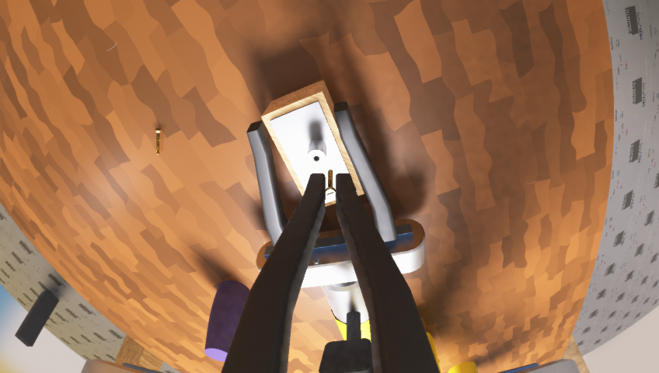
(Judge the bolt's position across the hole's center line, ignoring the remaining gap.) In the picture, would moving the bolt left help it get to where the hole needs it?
Yes

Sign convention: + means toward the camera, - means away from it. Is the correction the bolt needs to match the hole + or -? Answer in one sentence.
The correction is +.

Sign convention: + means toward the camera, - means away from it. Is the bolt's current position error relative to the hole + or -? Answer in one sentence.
The error is -.
